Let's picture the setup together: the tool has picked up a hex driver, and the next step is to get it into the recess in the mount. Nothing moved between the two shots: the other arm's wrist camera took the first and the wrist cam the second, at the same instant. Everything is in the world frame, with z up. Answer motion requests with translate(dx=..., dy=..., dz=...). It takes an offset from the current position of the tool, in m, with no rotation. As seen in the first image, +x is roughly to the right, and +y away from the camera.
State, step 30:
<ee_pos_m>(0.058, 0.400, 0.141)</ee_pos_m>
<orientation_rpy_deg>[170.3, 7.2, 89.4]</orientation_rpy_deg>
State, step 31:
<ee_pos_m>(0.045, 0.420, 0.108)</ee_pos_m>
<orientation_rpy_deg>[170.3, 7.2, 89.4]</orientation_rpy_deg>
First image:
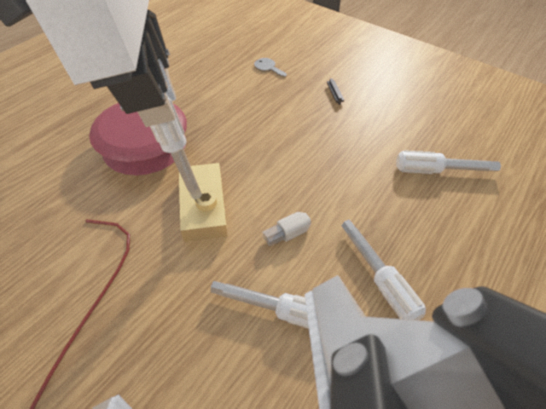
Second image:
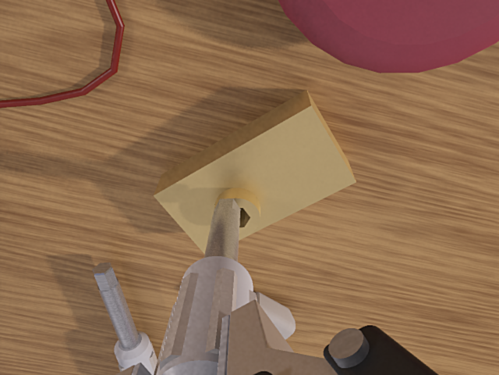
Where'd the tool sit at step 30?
(0.058, 0.400, 0.141)
